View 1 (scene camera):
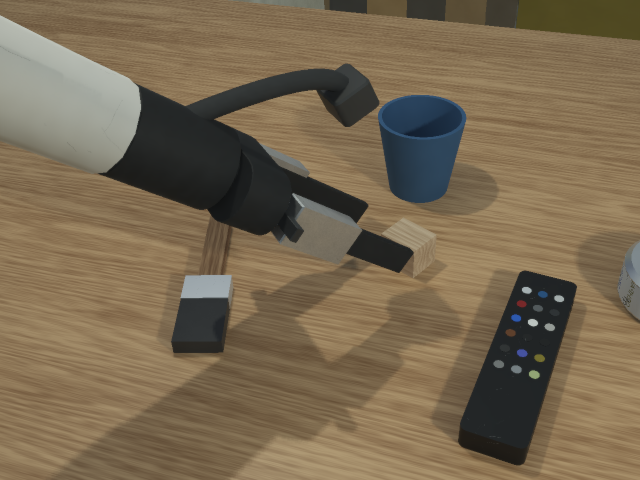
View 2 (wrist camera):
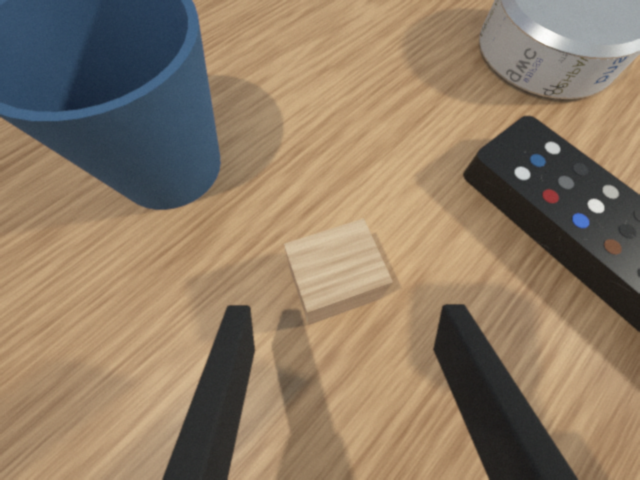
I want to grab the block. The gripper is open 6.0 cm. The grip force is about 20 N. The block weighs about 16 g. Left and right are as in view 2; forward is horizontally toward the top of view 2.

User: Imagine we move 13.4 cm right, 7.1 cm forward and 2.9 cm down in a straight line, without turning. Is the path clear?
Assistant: No.
